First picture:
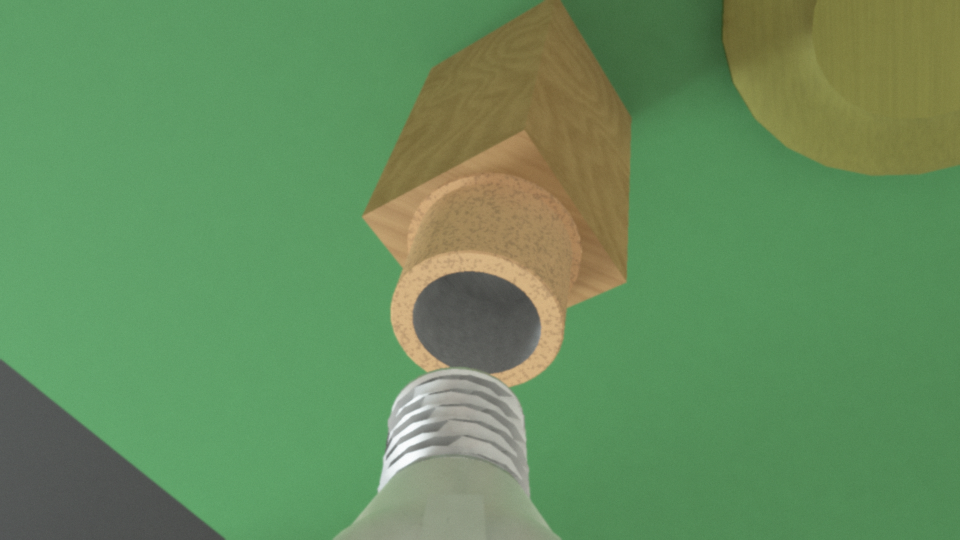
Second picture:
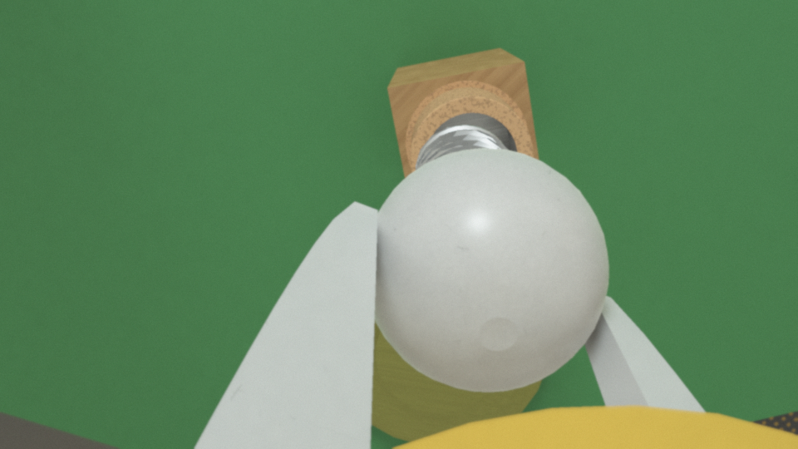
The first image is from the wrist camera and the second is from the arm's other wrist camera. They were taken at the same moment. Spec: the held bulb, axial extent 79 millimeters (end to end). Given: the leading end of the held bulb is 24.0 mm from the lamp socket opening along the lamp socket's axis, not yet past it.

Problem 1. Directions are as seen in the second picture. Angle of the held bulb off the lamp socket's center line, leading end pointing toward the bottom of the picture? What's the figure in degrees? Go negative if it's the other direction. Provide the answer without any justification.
-9

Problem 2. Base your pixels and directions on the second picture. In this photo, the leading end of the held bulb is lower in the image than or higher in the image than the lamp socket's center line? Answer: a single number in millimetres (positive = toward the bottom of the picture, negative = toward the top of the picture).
-1.5

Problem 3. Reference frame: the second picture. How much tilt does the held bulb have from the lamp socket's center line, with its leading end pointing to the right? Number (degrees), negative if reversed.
-2

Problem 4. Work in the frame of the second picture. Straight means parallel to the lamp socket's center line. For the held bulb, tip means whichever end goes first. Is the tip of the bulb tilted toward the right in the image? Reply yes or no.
no
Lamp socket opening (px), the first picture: (476, 324)
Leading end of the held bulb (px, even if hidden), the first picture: (457, 419)
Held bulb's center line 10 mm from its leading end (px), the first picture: (455, 454)
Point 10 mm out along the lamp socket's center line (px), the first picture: (468, 355)
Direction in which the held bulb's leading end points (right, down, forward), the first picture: [0.01, -0.50, 0.87]
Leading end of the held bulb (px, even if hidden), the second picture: (463, 169)
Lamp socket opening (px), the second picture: (471, 158)
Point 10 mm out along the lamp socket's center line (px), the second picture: (473, 165)
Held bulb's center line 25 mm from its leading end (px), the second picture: (471, 207)
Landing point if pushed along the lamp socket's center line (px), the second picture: (459, 153)
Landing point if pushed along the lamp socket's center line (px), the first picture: (476, 339)

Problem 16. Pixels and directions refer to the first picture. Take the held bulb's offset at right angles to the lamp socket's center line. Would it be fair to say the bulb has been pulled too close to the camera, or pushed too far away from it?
pushed

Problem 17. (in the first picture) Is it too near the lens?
No
